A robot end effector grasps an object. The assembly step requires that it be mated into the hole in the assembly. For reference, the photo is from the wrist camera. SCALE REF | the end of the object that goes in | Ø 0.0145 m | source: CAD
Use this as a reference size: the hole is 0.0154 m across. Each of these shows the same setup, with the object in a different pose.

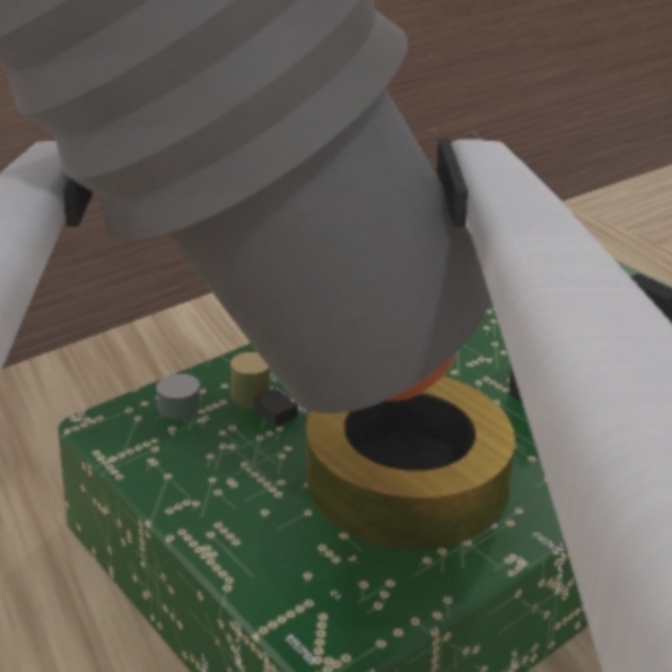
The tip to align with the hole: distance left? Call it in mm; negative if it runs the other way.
0
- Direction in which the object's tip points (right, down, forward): [0.52, 0.79, 0.31]

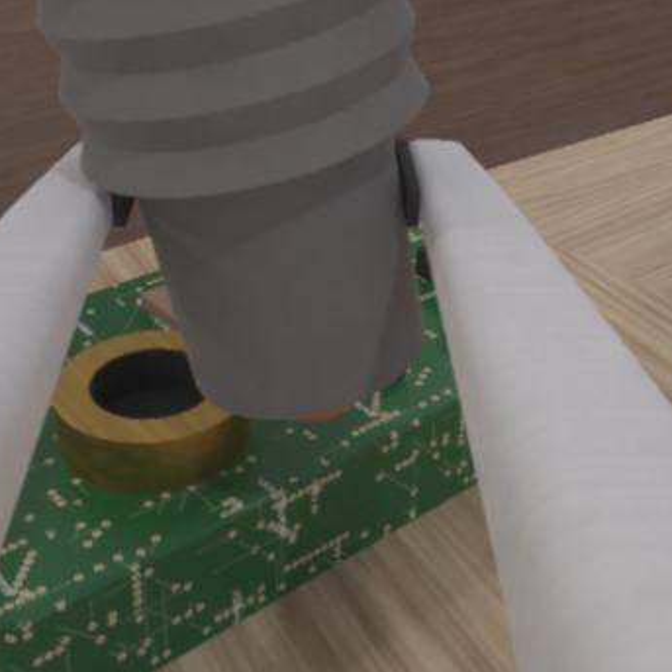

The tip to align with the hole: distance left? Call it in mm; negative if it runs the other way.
+20
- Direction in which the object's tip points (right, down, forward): [0.21, 0.91, 0.36]

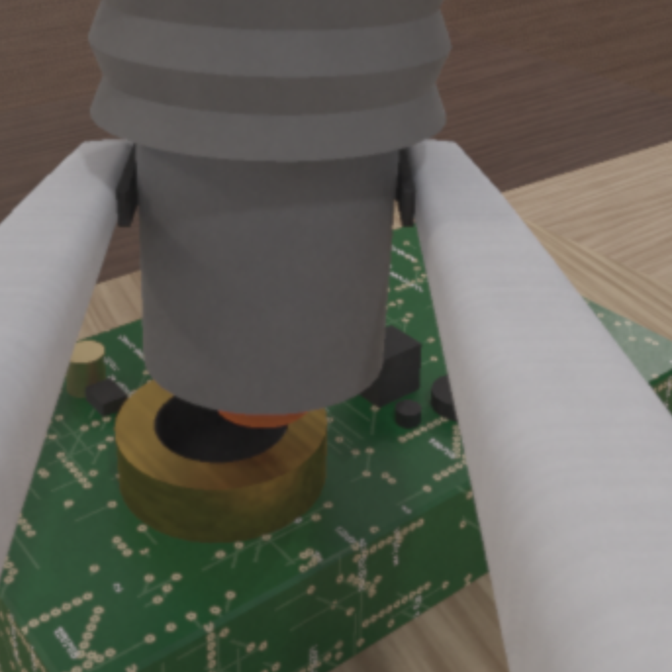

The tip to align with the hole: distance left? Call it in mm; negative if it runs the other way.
+5
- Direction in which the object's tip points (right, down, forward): [-0.03, 0.96, 0.29]
